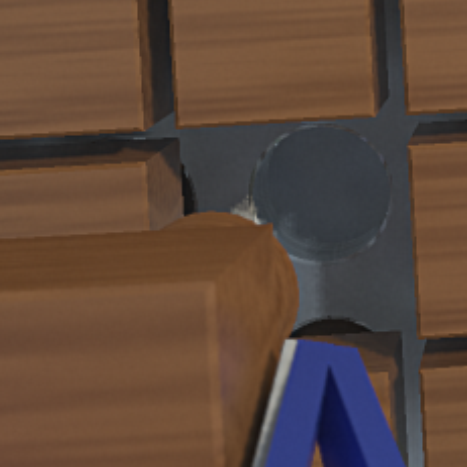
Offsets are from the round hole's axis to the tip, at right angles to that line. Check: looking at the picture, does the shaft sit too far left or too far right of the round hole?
Too far right
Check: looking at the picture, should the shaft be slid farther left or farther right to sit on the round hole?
Farther left
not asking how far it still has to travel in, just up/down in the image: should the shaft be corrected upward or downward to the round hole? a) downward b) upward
a
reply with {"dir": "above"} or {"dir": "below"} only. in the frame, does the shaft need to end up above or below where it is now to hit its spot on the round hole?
{"dir": "below"}
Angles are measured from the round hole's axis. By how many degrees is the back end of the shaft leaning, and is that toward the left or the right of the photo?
3°, toward the left.
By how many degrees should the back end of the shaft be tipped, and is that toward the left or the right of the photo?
3°, toward the right.
